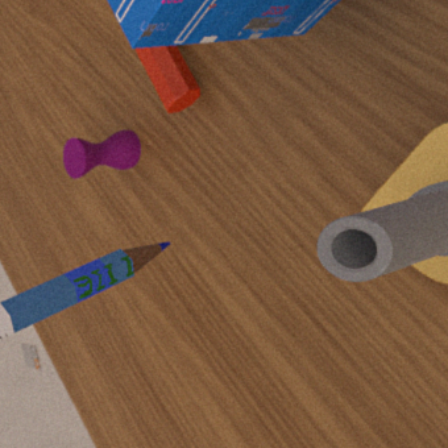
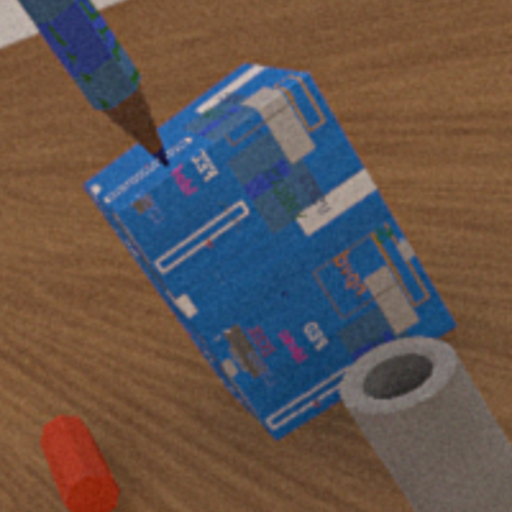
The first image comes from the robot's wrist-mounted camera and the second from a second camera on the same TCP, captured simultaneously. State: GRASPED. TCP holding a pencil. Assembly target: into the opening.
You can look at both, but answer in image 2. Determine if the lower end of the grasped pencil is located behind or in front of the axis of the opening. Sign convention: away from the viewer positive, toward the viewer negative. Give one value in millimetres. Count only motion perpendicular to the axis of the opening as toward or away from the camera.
13
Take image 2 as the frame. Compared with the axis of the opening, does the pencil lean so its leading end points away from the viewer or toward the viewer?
away
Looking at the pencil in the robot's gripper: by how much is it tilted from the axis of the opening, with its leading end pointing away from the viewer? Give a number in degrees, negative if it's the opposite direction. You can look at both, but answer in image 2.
8.2
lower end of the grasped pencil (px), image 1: x=169, y=243
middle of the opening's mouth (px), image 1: x=350, y=249
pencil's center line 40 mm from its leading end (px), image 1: x=21, y=311
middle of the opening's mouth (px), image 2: x=394, y=372
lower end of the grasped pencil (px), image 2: x=167, y=165
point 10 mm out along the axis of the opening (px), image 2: x=361, y=321
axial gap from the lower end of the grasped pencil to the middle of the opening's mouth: 40 mm
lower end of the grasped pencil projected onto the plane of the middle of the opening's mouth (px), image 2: x=300, y=363
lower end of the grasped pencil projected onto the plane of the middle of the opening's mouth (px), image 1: x=292, y=211
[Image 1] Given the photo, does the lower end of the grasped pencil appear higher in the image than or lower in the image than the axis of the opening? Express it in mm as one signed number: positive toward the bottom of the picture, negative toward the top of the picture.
-13
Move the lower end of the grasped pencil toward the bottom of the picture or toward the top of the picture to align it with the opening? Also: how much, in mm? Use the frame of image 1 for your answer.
down, 13 mm
